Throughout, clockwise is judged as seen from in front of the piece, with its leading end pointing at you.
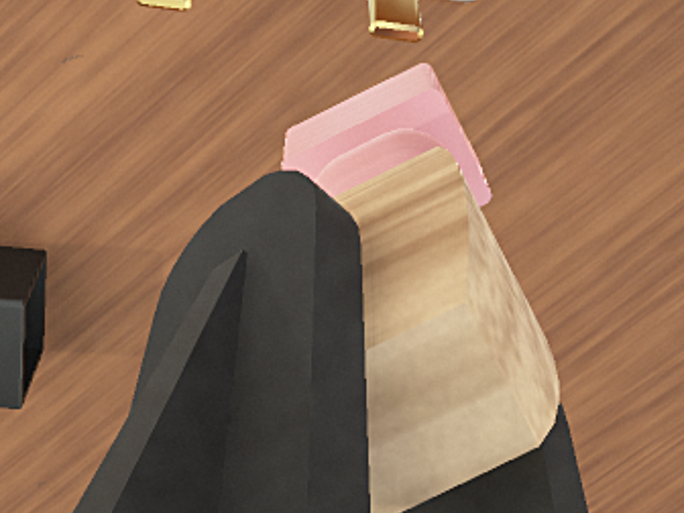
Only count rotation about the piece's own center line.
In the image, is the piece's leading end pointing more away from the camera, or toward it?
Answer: Away
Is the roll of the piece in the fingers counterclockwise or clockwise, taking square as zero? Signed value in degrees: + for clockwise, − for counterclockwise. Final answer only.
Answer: -17
